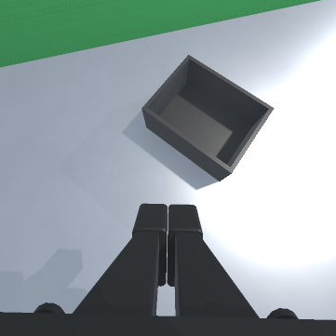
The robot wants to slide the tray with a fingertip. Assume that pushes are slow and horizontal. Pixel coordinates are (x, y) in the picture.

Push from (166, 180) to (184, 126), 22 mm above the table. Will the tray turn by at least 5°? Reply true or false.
true
